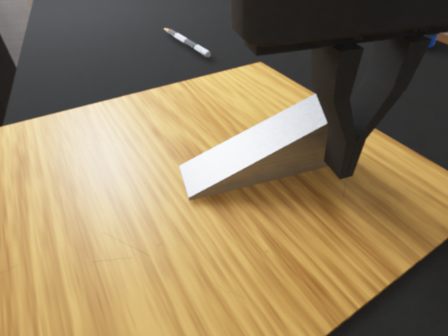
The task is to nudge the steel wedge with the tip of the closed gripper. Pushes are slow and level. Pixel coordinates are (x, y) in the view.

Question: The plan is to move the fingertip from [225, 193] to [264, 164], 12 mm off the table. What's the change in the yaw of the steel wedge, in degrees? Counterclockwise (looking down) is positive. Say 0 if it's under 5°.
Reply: -18
